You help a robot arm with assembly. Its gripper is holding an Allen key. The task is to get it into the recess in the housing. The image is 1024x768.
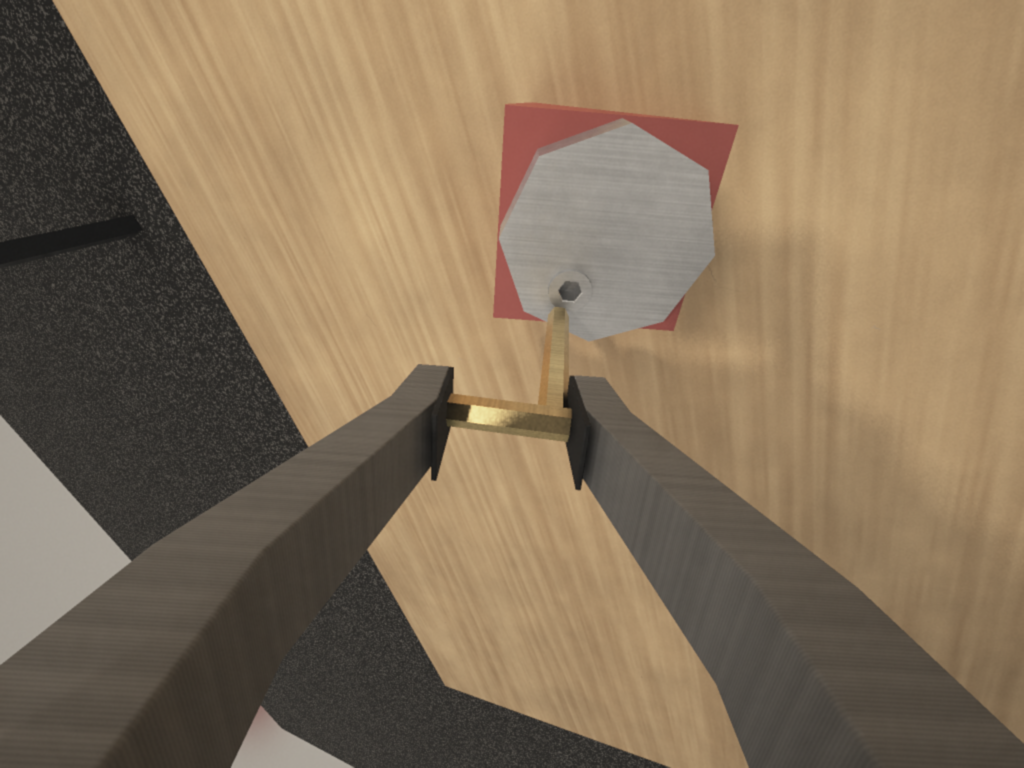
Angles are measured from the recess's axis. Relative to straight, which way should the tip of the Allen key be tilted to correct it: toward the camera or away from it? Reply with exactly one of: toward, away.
toward
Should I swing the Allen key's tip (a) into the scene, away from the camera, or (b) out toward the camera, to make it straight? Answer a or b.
b
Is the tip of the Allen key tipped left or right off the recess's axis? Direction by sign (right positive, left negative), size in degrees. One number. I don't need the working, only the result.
4
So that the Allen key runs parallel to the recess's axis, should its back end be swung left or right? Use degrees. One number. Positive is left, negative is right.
-4
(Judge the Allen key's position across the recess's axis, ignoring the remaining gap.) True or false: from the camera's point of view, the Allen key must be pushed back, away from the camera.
False
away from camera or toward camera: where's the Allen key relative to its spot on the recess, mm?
away from camera, 7.4 mm
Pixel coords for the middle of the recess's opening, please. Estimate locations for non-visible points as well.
(570, 291)
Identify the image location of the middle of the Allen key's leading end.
(558, 315)
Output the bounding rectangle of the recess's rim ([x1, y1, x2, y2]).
[558, 281, 581, 301]
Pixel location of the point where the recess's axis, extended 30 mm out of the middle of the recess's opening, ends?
(577, 328)
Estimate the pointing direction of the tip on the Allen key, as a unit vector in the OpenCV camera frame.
[0.11, -0.48, 0.87]
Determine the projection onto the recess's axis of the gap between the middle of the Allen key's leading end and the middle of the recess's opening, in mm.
3.7 mm
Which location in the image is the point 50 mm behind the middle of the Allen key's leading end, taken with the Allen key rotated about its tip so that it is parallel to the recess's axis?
(569, 390)
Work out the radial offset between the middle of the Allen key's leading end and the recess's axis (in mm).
9.5 mm
